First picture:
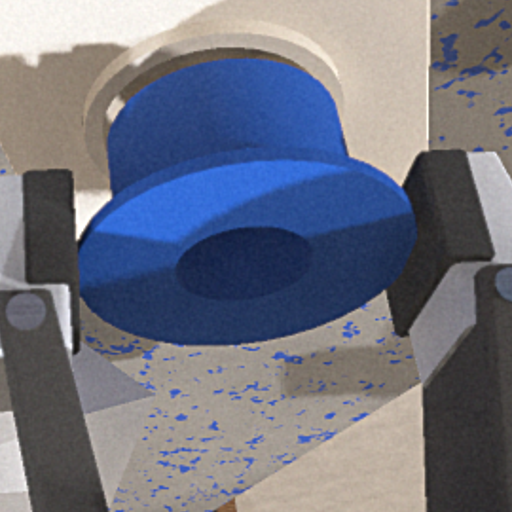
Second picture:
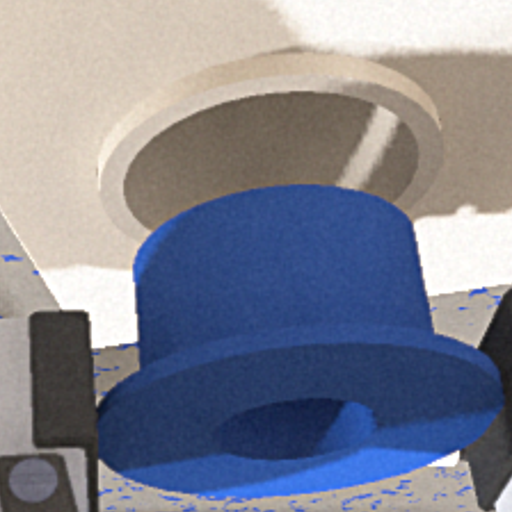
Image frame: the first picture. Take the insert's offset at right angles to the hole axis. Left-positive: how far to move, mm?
1 mm

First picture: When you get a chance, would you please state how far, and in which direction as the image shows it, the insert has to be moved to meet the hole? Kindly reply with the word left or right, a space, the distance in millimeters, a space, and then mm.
left 1 mm

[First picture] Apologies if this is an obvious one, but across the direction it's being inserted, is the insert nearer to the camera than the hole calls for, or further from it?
nearer
